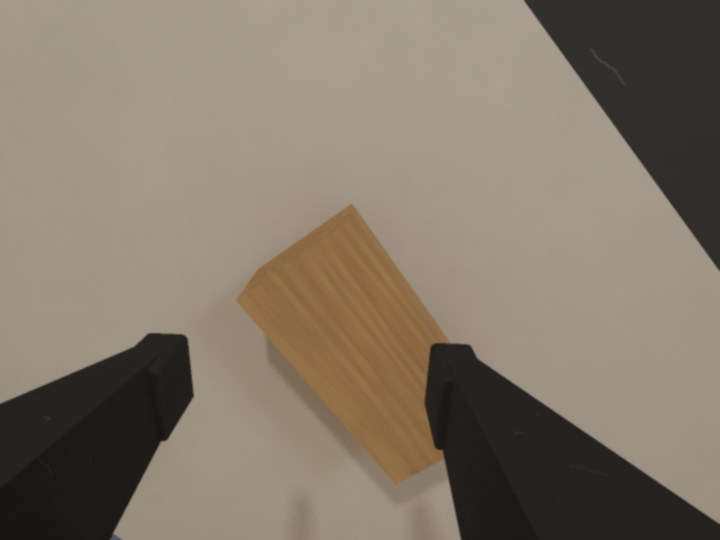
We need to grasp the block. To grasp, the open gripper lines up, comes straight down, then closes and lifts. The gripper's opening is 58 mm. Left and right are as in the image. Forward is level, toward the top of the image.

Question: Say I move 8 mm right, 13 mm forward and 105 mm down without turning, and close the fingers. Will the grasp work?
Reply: No.

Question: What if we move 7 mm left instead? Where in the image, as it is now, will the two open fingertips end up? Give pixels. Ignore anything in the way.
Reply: [164, 367] and [399, 375]

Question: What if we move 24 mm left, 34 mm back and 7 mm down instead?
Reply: [133, 456] and [333, 462]
